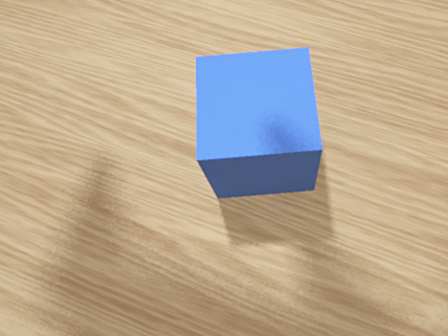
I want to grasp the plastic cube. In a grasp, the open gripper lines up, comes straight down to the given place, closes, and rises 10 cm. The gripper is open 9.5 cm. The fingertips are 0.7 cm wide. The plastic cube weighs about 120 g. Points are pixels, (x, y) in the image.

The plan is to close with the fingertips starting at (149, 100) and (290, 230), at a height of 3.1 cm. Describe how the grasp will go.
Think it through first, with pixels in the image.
Way in: clear.
The fingers overlap it by 2.1 cm from their tips.
They meet a corner or a slope.
That's too steep for friction to hold.
Answer: It slips out as the fingers close.
